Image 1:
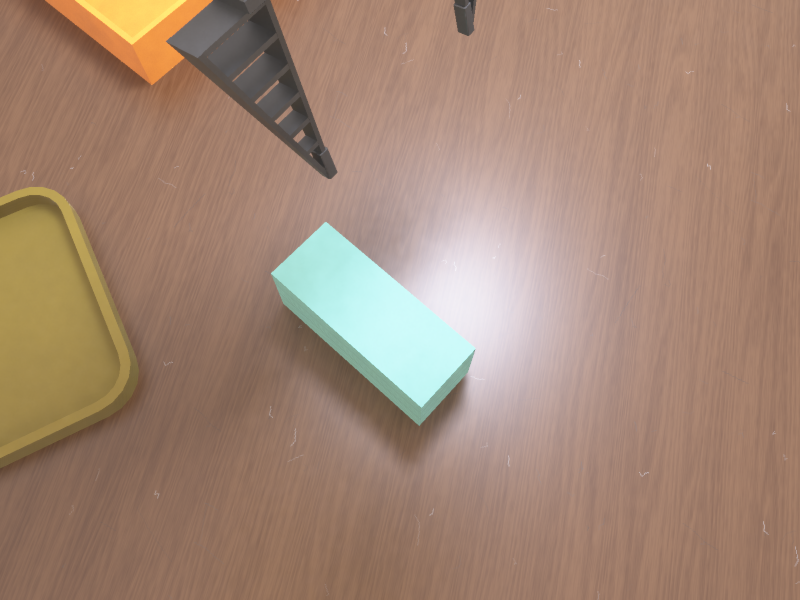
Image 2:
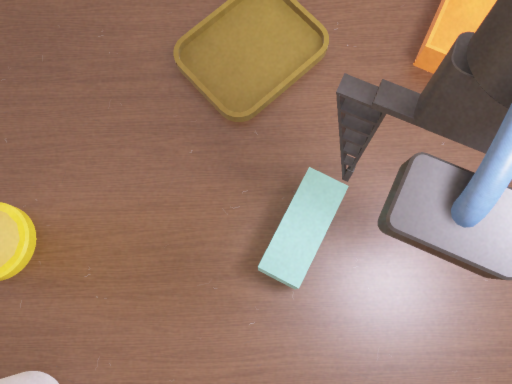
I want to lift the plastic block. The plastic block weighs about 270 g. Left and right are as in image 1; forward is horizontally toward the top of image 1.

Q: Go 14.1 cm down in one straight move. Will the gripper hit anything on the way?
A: Yes
